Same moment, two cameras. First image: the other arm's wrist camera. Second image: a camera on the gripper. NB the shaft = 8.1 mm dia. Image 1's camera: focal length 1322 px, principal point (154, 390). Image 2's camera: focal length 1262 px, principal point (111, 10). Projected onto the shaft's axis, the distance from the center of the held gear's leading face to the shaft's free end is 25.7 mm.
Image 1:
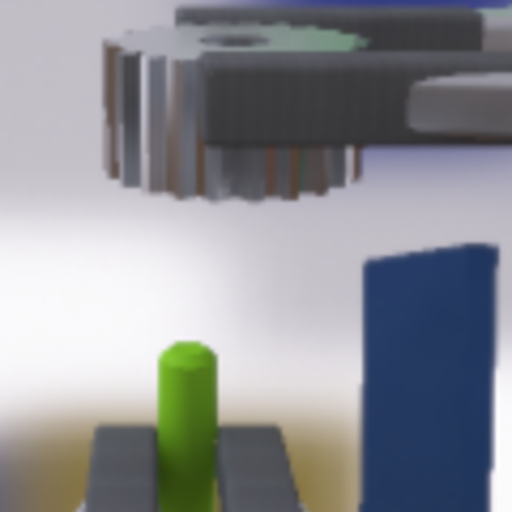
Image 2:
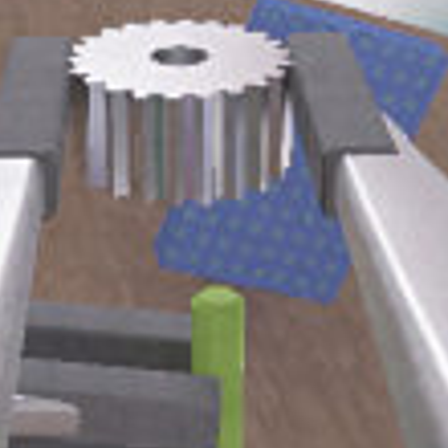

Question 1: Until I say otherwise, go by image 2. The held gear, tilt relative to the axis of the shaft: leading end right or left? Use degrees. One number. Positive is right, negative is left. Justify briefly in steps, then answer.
Leading end at (180, 156)
10 mm back along its center line: (180, 92)
If it were straight, that would be at (180, 92)
The difference has a component of 0.4 px left
At about 7.03 px/mm, that's 0.4 / 7.03 = 0.1 mm
Its tail end leans asin(0.1 / 10) = 1° that way, so its leading end points right
Answer: +1
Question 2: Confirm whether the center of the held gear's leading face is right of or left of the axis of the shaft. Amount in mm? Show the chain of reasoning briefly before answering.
Leading end at (180, 156), shaft at (218, 295)
Gap along the axis ≈ 25.7 mm
Pushed straight on, it lands at (181, 312)
Its miss has a component of 36.8 px left
Scale that way ≈ 6.55 px/mm
Offset = 36.8 / 6.55 = 5.6 mm
Answer: left, 5.6 mm
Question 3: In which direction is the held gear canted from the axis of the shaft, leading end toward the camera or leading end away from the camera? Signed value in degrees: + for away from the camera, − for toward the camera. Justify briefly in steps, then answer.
Leading end at (180, 156)
10 mm back along its center line: (180, 92)
If it were straight, that would be at (180, 92)
The difference has a component of 0.1 px away from the camera
At about 2.61 px/mm, that's 0.1 / 2.61 = 0.0 mm
Its tail end leans asin(0.0 / 10) = 0° that way
Answer: 0
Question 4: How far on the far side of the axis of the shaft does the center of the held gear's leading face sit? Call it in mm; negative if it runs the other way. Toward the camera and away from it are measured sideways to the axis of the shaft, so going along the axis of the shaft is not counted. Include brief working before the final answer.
Image 2: leading end at (180, 156), shaft at (218, 295)
Image 1: leading end at (232, 169), shaft at (188, 347)
Let g be the gap along the axis, d the offset away from image 2's camera, and s the offset to the right in image 2
s ≈ -5.6 mm
In image 2 it looks 19.4 mm out along the axis: 0.86 g + 0.51 d + 0.01 s = 19.4
In image 1 it looks 5.3 mm across the axis (right is positive): -1.0 d - 0.03 s = 5.3
Solving: g = 25.7 mm, d = -5.1 mm
Answer: -5.1
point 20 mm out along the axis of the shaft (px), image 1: (189, 202)
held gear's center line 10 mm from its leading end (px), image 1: (234, 87)
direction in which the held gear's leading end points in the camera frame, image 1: [0.00, 0.92, 0.39]
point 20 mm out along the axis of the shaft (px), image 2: (218, 177)
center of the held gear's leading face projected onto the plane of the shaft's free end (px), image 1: (228, 362)
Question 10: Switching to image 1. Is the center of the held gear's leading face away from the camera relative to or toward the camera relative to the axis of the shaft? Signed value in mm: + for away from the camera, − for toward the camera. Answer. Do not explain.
-5.4
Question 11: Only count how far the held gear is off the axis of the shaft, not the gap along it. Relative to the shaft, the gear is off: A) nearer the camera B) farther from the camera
A
